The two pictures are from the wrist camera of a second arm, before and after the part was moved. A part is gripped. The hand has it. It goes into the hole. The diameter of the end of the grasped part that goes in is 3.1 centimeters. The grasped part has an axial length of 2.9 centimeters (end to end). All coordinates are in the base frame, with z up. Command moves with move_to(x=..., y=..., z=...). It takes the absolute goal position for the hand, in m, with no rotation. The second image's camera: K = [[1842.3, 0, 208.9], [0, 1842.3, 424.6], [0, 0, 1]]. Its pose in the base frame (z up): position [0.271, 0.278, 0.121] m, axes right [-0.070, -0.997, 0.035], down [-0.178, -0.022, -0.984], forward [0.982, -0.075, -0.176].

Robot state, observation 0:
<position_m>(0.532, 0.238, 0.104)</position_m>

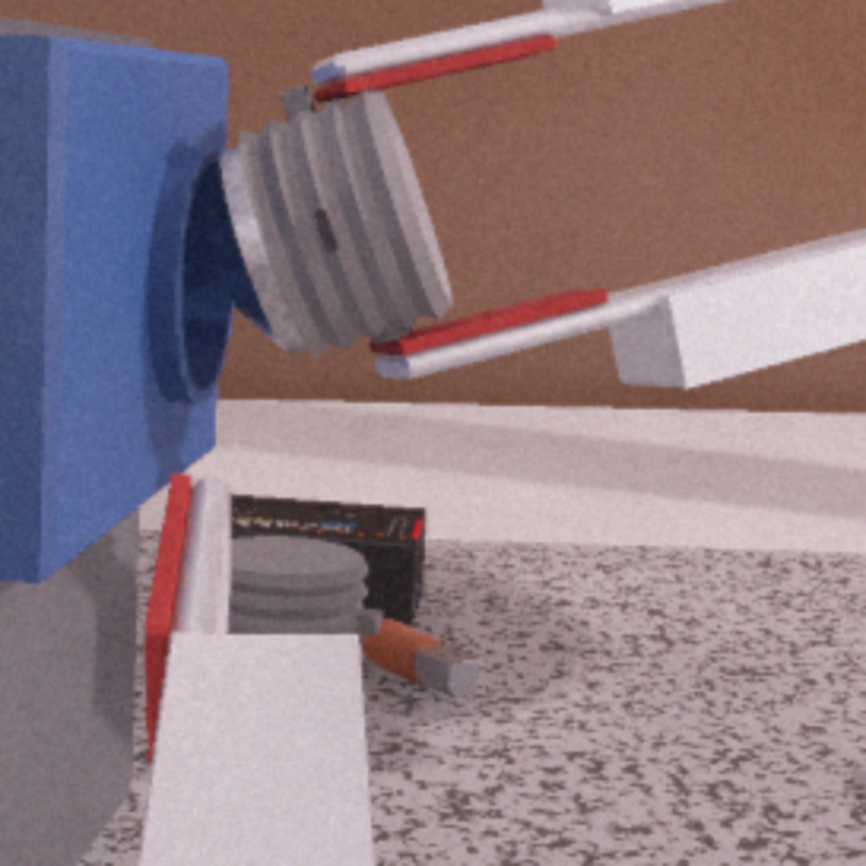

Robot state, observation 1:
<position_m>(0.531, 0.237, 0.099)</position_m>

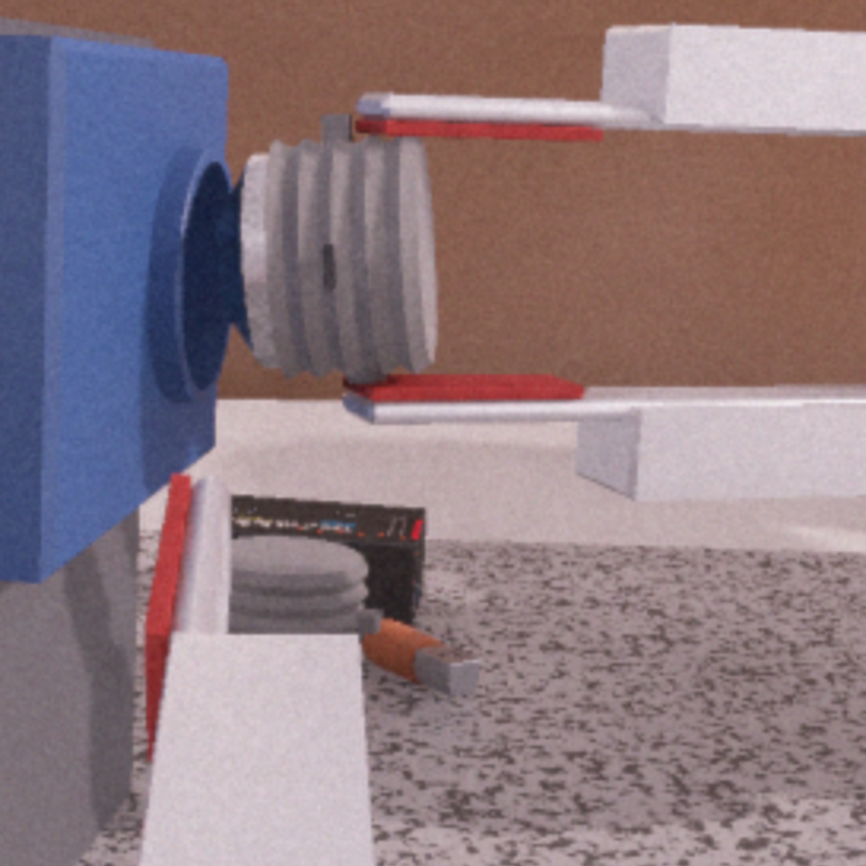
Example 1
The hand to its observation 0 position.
move_to(x=0.532, y=0.238, z=0.104)
